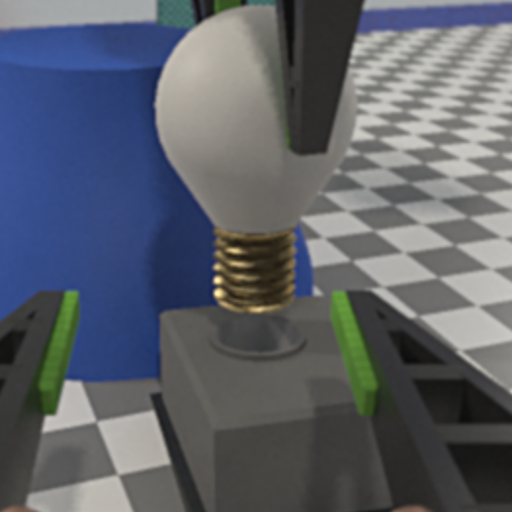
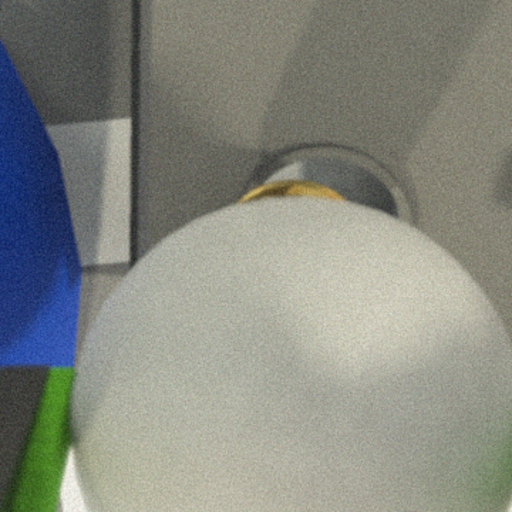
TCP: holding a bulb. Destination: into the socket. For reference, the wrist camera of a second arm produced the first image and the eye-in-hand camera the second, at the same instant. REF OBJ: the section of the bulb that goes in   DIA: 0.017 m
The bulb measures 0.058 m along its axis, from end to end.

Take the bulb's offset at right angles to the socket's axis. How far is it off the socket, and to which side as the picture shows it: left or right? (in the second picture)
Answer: 3 mm to the left
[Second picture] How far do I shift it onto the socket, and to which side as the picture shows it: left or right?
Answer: 3 mm to the right
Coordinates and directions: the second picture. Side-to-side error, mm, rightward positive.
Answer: -3 mm
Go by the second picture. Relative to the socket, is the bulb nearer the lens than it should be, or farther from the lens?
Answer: Nearer
